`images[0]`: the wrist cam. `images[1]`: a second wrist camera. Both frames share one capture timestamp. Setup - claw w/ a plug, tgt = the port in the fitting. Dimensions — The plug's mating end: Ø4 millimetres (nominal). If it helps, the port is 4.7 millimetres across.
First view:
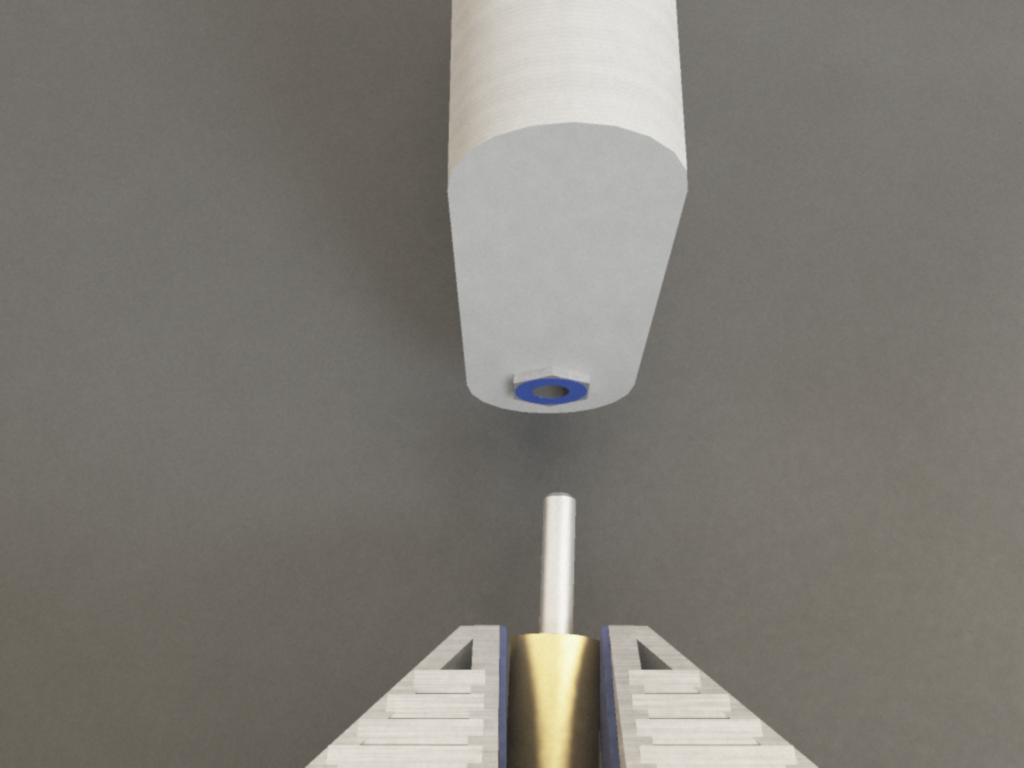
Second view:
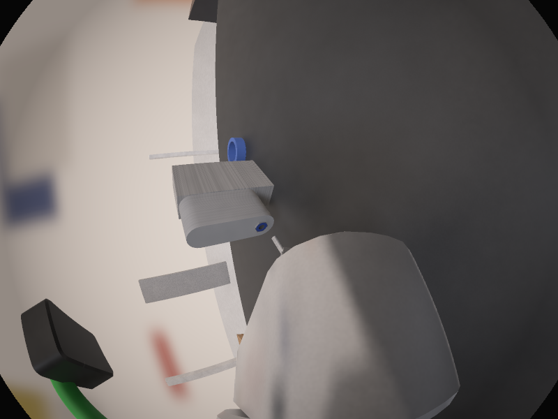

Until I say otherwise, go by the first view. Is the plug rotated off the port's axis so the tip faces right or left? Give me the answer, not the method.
right
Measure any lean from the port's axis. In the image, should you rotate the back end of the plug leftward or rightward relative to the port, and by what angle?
Rightward, 2°
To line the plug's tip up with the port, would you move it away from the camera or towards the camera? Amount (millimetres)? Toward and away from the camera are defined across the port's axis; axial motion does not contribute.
towards, 3.7 mm
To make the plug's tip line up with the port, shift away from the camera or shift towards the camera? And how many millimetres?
towards, 3.7 mm
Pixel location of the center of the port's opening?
[550, 391]
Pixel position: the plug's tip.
[559, 495]
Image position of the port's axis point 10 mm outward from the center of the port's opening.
[551, 467]
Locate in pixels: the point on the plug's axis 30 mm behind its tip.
[552, 746]
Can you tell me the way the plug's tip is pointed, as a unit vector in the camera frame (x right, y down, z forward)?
[0.04, -0.93, 0.37]
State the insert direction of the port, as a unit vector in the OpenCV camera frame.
[0.00, -0.93, 0.37]
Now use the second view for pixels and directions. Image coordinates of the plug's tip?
[273, 237]
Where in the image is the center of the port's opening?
[261, 227]
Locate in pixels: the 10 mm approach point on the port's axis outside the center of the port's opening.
[267, 236]
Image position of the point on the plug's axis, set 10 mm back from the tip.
[280, 247]
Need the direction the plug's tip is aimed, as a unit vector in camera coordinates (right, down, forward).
[-0.48, -0.67, 0.58]
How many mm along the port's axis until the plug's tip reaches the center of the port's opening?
12.6 mm
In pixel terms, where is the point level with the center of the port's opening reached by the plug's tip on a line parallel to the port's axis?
[266, 225]
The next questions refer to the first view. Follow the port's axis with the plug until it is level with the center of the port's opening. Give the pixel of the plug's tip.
[558, 401]
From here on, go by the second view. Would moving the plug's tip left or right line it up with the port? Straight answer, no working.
left
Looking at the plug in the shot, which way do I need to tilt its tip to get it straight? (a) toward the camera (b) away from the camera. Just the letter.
b
